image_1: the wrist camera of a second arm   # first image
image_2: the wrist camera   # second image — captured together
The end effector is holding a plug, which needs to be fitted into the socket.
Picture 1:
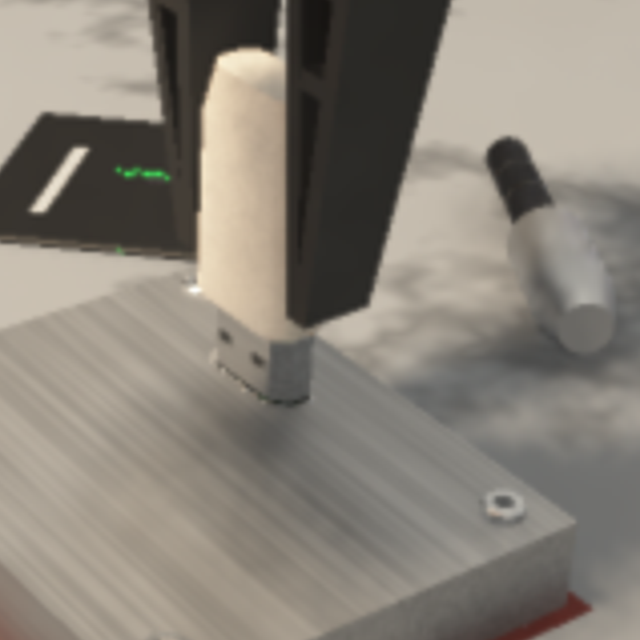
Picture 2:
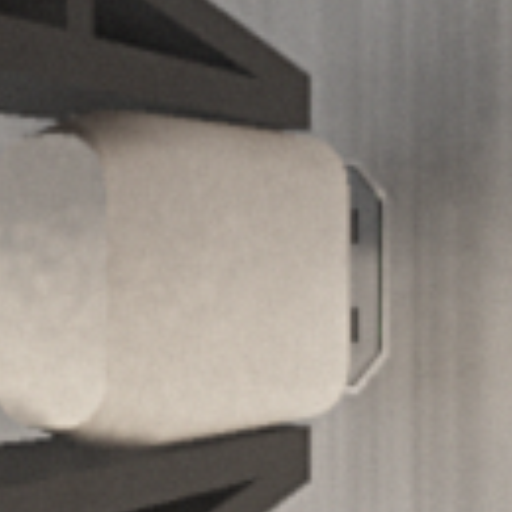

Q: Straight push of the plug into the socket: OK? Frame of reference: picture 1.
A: Yes. It's lined up and straight, so guide it straight in.

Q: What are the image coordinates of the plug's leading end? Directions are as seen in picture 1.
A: (256, 375)

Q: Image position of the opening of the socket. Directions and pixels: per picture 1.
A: (256, 376)

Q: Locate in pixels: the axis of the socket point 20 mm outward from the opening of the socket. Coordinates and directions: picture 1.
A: (265, 223)

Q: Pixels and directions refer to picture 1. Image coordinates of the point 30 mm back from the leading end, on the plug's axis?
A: (267, 141)

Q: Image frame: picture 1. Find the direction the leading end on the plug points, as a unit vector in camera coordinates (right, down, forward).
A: [-0.03, 0.87, 0.49]

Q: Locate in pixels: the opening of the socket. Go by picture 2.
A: (347, 276)

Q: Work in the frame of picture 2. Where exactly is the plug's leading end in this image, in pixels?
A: (347, 275)

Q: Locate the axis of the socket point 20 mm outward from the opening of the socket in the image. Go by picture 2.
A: (211, 276)

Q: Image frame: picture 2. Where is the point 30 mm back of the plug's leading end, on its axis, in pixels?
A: (125, 279)

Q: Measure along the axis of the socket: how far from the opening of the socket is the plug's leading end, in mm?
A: 0.2 mm

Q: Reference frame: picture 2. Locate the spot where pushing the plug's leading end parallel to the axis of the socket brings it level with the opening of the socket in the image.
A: (348, 275)

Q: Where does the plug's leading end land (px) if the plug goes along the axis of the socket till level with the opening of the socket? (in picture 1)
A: (256, 376)

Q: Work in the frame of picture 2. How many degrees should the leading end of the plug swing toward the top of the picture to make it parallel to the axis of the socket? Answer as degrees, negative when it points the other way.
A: -0.4
